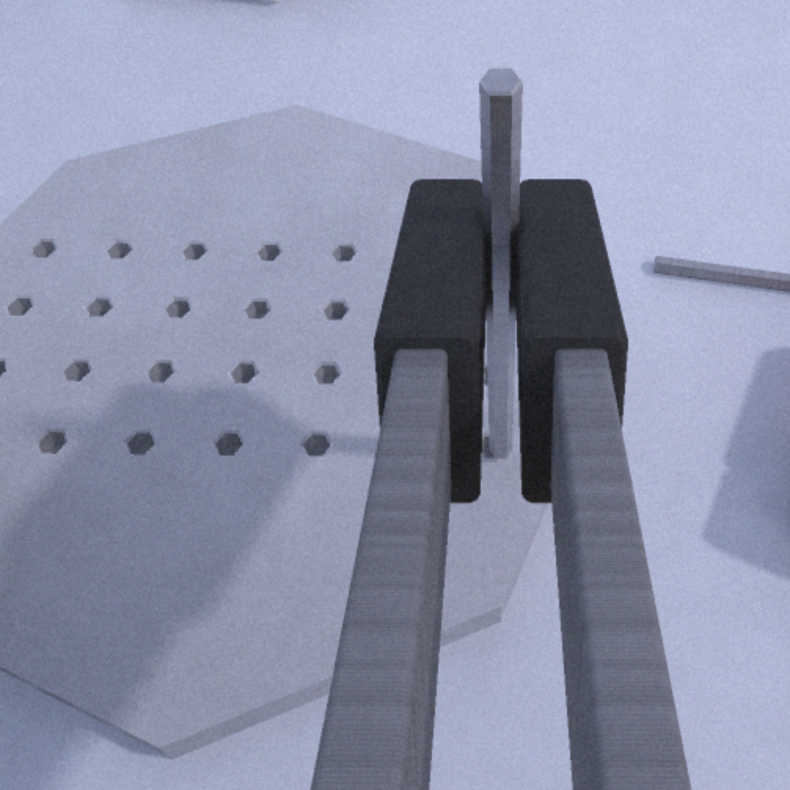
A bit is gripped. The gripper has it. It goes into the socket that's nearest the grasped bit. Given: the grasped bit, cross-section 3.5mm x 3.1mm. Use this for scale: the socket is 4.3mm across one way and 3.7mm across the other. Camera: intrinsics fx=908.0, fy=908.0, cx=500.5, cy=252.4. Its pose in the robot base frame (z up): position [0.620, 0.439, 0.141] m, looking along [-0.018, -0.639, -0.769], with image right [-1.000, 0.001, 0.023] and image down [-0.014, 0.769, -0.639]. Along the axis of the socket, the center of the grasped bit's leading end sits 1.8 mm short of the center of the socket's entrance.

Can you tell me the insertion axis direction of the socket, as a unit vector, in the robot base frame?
[0.00, 0.00, -1.00]

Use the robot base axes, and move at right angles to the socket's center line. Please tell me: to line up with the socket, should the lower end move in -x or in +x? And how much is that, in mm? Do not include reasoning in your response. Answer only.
+x, 1.4 mm

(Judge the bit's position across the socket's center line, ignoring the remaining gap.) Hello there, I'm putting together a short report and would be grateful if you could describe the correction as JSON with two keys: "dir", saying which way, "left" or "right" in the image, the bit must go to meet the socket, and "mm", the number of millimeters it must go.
{"dir": "left", "mm": 1.5}

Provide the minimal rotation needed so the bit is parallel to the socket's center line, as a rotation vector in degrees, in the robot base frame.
[6, -1, 0]

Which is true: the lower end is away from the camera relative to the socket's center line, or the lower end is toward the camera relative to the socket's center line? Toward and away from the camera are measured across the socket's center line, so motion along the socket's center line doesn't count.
toward

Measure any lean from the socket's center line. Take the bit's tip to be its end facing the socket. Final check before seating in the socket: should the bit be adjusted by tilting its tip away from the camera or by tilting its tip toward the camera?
It should be adjusted by tilting its tip 6° toward the camera.

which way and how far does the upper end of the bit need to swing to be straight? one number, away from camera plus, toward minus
+6°

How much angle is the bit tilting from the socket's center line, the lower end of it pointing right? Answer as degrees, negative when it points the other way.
1

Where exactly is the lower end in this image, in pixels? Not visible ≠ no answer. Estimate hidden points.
[501, 449]

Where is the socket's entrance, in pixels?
[491, 445]

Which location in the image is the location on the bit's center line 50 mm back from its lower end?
[501, 279]

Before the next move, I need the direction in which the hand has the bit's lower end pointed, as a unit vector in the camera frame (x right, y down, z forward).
[0.00, 0.55, 0.83]

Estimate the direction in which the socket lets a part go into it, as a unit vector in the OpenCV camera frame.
[-0.02, 0.64, 0.77]

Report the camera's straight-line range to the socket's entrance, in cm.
14.6 cm

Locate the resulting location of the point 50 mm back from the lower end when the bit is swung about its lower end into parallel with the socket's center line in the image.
[511, 239]

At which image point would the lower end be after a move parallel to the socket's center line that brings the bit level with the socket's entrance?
[500, 455]
